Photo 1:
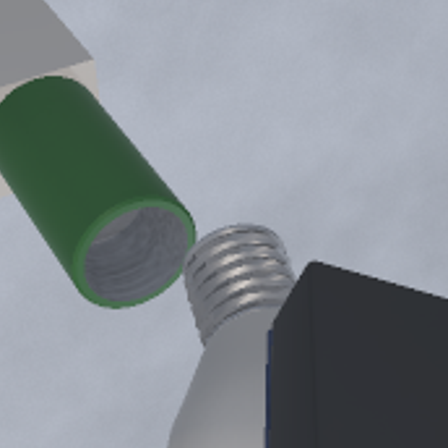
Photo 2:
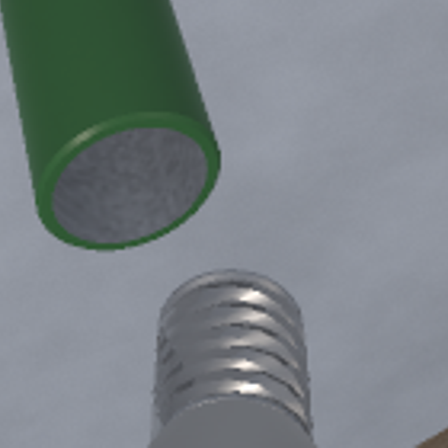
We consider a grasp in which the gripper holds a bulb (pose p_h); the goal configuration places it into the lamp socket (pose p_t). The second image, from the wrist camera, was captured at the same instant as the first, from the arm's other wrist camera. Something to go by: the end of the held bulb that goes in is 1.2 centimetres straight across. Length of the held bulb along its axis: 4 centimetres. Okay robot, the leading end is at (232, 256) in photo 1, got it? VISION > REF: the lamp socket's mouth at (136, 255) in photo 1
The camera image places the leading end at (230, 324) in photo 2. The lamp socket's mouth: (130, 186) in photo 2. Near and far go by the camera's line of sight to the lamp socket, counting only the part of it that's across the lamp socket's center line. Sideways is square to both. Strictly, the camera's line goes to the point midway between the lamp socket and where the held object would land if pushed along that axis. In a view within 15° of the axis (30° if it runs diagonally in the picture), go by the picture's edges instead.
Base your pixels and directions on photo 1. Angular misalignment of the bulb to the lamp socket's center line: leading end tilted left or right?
right
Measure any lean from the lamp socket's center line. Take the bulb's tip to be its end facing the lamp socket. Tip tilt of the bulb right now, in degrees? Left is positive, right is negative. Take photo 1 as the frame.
-17°
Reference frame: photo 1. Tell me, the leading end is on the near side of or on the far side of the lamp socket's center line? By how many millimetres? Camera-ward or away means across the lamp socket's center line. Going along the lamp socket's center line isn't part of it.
0.2 mm to the near side
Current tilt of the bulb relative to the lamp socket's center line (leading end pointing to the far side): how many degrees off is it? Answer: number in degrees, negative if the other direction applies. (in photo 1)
-5
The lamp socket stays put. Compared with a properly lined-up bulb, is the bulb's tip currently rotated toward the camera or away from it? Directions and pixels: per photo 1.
The tip is rotated 5° toward the camera.
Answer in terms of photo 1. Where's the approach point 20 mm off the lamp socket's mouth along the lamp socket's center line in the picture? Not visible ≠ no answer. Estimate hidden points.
(215, 361)
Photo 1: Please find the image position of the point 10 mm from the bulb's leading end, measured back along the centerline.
(254, 328)
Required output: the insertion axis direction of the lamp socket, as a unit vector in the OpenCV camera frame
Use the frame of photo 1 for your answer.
[-0.49, -0.57, 0.66]
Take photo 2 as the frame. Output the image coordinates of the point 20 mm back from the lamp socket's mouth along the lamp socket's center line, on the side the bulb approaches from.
(191, 424)
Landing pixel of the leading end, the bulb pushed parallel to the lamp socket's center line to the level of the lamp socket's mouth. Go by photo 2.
(199, 219)
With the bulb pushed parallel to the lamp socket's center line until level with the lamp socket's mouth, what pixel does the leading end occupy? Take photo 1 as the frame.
(193, 209)
